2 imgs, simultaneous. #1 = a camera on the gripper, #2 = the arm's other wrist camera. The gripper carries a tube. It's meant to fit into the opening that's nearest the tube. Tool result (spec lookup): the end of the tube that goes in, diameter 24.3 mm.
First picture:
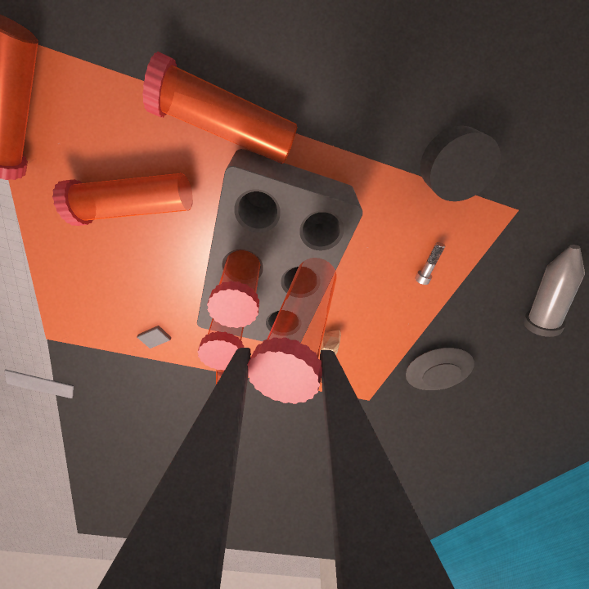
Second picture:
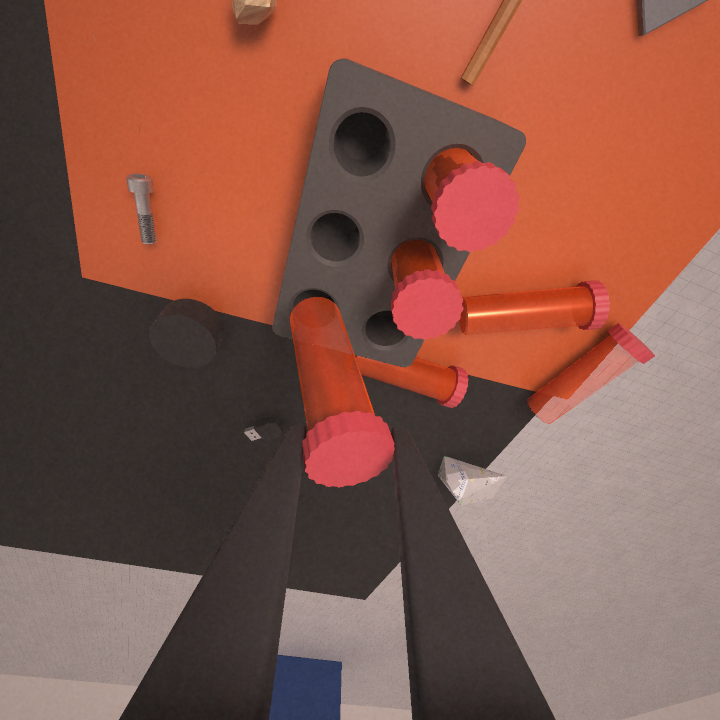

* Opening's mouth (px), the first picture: (321,231)
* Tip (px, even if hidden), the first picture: (316,274)
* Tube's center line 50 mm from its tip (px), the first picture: (299,327)
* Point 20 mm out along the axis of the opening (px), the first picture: (323,246)
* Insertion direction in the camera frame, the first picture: [0.00, -0.62, 0.79]
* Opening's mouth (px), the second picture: (314,311)
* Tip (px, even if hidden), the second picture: (315,317)
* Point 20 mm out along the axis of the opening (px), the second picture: (310,330)
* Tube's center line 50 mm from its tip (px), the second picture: (333,390)
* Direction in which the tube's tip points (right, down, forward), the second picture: [-0.23, -0.64, 0.73]
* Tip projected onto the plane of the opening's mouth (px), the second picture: (320,288)
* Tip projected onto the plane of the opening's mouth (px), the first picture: (314,250)
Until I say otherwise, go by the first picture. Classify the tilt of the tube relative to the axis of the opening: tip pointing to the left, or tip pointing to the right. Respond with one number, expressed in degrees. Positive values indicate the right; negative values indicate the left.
12
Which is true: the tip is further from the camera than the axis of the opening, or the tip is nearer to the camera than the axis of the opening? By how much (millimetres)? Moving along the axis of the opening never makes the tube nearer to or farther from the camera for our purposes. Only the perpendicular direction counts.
Further, 13 mm
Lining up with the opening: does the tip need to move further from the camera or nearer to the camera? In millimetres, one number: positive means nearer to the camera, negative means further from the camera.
13
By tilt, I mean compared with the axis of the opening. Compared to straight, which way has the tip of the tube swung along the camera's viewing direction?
Away from the camera
